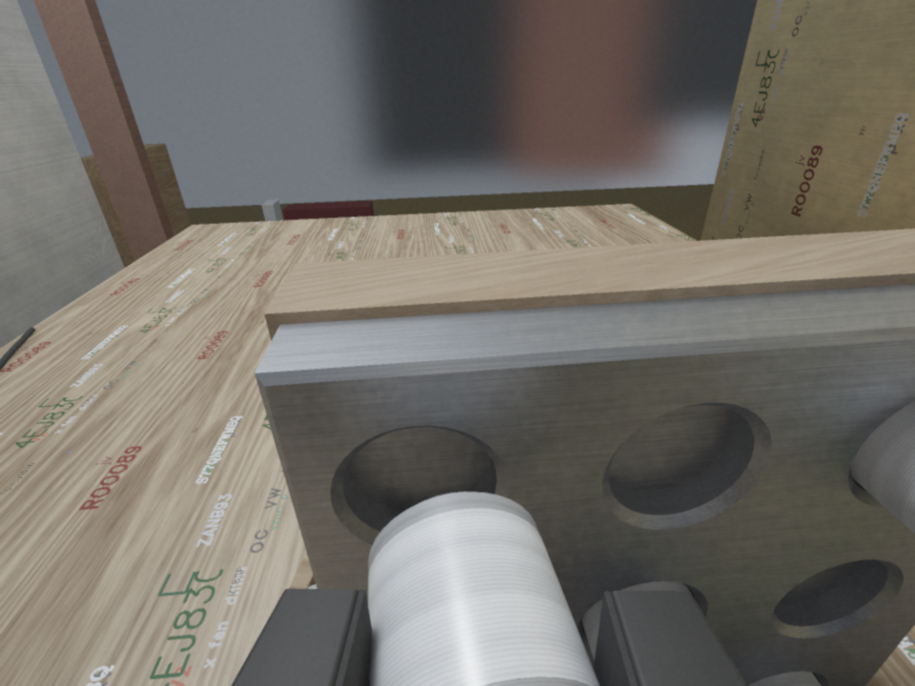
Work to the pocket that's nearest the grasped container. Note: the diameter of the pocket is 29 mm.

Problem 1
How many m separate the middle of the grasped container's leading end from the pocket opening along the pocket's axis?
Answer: 0.0110 m

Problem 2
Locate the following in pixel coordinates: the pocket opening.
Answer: x=421, y=495

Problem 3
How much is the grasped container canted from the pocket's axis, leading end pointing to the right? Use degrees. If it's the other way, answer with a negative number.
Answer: -5

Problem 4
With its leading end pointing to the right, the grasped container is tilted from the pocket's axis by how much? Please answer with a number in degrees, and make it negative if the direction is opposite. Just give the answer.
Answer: -5

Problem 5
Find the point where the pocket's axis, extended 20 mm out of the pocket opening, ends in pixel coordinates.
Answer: x=424, y=599

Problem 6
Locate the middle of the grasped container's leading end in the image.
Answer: x=453, y=544

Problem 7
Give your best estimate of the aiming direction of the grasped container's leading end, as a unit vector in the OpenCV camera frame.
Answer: [-0.17, -0.48, 0.86]

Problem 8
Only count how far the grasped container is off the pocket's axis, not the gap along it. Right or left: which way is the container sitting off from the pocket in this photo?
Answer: right

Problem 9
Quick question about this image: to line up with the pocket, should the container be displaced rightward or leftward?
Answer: It should be displaced leftward.

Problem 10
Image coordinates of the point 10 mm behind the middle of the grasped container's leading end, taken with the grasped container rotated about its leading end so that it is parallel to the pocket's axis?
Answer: x=459, y=603

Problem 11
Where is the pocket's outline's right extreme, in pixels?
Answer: x=498, y=488

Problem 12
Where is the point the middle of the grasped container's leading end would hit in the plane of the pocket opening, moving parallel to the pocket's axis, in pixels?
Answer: x=448, y=493

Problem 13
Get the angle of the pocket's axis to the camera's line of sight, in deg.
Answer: 47°

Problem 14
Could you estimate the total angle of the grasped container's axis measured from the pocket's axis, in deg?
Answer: 5°
